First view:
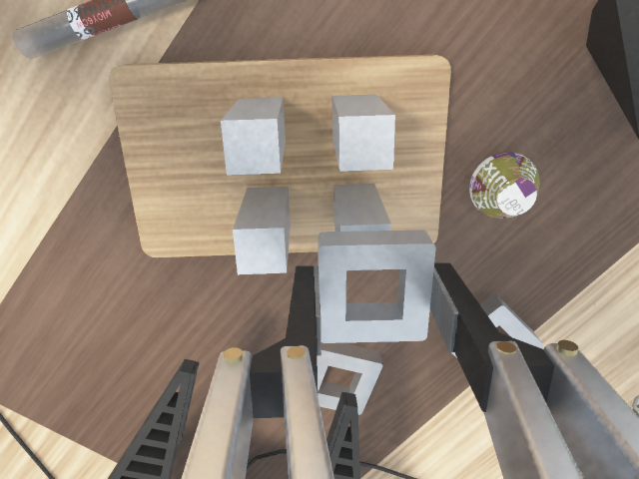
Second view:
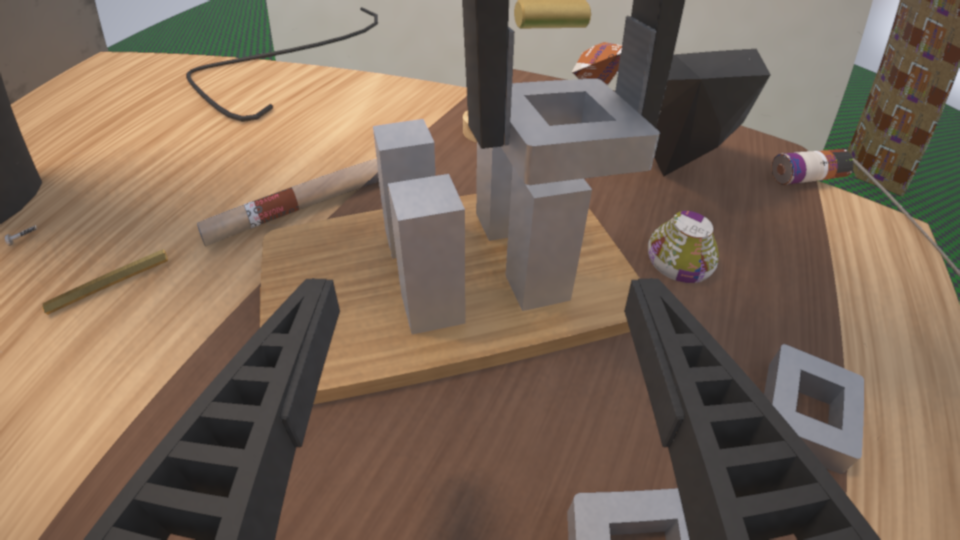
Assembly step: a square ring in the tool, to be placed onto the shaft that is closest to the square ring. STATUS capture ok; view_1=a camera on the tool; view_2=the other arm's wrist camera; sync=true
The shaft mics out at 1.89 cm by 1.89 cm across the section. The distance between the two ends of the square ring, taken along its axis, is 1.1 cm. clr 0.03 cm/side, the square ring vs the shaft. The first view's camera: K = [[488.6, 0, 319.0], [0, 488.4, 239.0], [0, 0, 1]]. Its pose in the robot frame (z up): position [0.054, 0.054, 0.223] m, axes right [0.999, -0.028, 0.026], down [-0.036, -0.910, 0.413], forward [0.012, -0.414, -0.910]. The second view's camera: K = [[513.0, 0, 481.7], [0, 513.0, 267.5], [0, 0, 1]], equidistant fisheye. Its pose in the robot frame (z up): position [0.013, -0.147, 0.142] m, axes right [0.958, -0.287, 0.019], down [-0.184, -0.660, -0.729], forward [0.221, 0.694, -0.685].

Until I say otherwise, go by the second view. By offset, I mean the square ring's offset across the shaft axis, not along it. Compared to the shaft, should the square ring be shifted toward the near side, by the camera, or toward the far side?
Toward the far side, 4.5 mm.
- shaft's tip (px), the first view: [365, 247]
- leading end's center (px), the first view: [371, 279]
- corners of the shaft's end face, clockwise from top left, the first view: [340, 225], [391, 223], [389, 269], [340, 270]
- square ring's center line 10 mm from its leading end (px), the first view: [374, 293]
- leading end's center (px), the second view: [564, 143]
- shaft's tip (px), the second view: [551, 176]
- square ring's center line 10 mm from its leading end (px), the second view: [568, 111]
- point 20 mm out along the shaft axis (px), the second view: [558, 119]
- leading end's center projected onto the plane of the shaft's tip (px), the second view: [559, 185]
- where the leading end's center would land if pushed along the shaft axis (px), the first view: [366, 260]
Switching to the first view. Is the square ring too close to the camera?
No.
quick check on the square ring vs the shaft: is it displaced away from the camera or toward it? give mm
away from the camera, 5.2 mm
